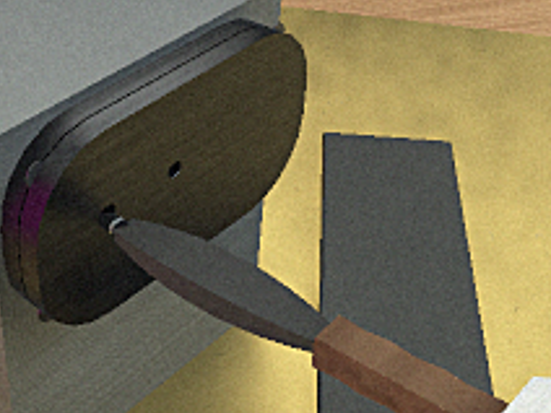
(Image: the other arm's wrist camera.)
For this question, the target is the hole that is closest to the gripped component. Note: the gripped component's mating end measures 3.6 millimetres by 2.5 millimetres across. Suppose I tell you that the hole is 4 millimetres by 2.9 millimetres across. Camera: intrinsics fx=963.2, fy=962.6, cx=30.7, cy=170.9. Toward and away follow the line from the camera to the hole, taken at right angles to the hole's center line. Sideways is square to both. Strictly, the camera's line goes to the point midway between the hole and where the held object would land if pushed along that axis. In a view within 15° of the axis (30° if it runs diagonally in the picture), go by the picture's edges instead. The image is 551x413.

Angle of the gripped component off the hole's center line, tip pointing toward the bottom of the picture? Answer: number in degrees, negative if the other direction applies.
2
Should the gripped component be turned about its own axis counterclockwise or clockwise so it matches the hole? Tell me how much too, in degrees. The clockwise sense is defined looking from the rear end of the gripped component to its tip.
Unclear from this view: probably between 13 degrees clockwise and 40 degrees counterclockwise. A closer look or another angle would help.
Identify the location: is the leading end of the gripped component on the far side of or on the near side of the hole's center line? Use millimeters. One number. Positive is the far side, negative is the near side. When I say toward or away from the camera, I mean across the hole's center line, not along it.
-0.8
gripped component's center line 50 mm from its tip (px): (350, 354)
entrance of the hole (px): (108, 212)
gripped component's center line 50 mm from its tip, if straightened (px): (347, 363)
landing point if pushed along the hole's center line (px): (102, 217)
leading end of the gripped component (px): (102, 218)
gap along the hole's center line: 0.2 mm
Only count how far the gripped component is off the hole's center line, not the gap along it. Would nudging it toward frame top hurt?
No
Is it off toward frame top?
No
